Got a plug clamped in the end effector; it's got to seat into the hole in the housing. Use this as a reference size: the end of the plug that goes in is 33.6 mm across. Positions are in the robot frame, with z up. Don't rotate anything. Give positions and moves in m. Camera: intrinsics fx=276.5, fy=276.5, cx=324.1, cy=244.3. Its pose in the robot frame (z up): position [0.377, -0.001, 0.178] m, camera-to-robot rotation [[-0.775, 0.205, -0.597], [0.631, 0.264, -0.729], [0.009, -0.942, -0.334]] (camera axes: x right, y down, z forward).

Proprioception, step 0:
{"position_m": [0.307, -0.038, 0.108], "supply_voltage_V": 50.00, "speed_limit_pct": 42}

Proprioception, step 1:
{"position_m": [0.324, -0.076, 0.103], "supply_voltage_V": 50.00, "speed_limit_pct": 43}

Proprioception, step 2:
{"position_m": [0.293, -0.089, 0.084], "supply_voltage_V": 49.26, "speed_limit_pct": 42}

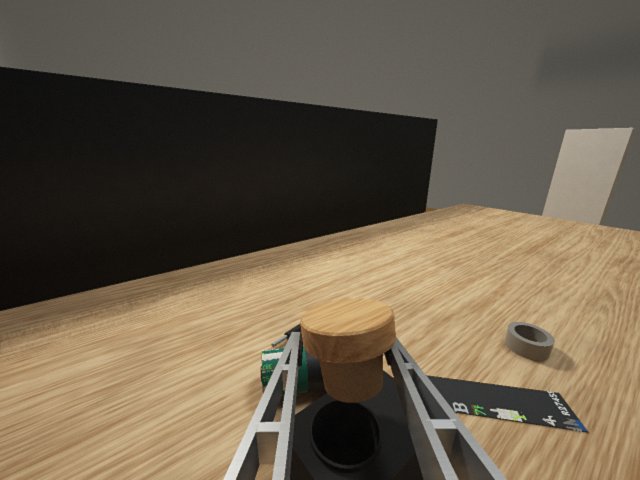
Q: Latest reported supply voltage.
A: 49.26 V
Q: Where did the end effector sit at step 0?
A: [0.307, -0.038, 0.108]
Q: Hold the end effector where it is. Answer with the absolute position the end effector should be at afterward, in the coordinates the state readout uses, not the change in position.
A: [0.293, -0.089, 0.084]
